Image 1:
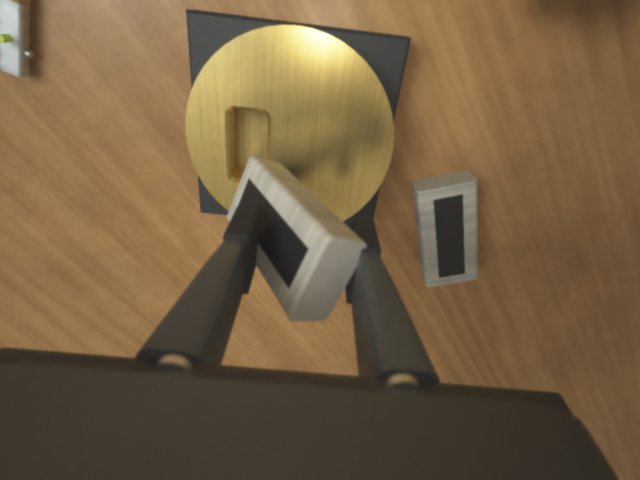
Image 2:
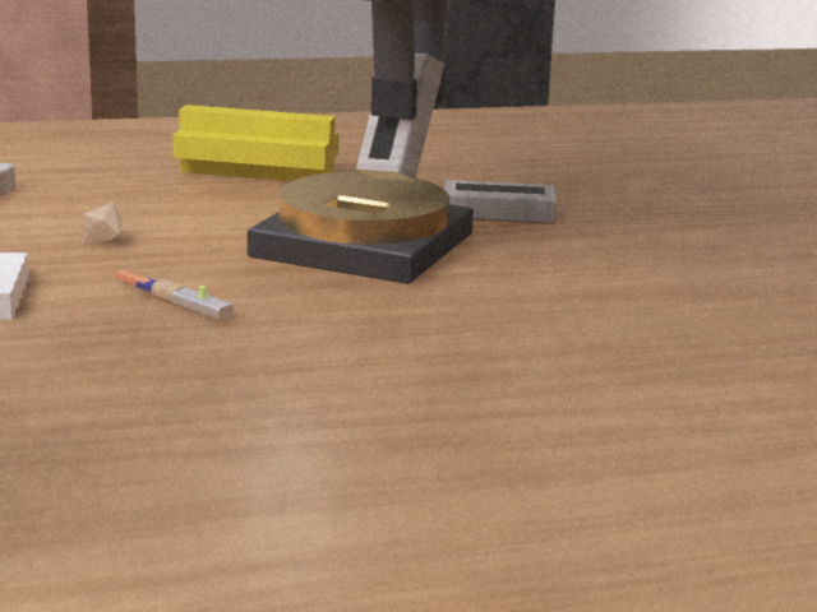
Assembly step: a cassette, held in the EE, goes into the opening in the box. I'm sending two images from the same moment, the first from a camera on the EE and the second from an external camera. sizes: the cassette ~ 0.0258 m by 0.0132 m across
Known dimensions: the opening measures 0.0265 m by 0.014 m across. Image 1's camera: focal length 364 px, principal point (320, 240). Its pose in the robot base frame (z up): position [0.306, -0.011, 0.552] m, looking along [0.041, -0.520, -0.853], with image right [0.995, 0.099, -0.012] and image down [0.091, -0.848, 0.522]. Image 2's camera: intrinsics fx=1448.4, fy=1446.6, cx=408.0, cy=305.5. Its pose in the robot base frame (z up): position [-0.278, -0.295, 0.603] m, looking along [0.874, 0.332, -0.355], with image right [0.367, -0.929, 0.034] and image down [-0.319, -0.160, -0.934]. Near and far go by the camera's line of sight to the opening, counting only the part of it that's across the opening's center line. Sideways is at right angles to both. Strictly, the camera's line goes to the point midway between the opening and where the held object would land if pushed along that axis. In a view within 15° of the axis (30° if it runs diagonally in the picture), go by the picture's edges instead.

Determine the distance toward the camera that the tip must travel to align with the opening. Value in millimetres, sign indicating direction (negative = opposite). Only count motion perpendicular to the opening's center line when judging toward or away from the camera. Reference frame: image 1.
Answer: 8.5
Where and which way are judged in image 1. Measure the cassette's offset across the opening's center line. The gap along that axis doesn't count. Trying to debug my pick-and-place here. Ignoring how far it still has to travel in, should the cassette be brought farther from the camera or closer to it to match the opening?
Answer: Closer
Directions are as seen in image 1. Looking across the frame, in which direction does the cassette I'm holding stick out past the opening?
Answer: To the right.
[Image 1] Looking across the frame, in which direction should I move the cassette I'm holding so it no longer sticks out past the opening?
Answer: To the left.
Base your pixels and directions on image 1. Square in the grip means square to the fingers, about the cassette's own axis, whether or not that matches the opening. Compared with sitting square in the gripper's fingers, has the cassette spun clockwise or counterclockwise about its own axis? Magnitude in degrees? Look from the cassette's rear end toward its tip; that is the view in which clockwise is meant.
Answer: Clockwise, 21 deg
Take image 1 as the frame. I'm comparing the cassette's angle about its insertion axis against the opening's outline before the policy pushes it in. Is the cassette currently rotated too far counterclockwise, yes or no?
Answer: No.
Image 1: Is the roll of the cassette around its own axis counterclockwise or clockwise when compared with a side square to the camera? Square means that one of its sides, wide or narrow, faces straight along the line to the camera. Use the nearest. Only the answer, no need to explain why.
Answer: Counterclockwise
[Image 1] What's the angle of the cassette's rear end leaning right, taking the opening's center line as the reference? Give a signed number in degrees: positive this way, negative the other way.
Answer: 28
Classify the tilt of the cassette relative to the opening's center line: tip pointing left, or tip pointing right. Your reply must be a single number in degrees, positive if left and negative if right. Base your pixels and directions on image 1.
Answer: 28
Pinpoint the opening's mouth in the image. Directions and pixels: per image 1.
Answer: (247, 147)
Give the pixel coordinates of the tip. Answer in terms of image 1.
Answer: (254, 192)
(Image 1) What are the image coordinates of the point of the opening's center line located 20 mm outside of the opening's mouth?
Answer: (236, 166)
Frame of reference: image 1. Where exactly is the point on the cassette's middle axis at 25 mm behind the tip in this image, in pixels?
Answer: (282, 227)
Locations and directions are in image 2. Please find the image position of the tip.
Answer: (385, 175)
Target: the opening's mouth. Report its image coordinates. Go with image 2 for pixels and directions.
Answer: (356, 204)
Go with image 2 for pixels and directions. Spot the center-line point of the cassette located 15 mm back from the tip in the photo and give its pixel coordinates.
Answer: (393, 142)
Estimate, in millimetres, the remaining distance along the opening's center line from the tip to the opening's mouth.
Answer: 13.7 mm
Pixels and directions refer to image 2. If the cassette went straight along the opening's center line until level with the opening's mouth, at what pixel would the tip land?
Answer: (384, 205)
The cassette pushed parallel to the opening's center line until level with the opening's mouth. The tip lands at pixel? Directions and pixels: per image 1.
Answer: (260, 177)
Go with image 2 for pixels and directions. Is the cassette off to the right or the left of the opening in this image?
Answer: The right
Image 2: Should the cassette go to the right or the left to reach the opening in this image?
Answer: The left
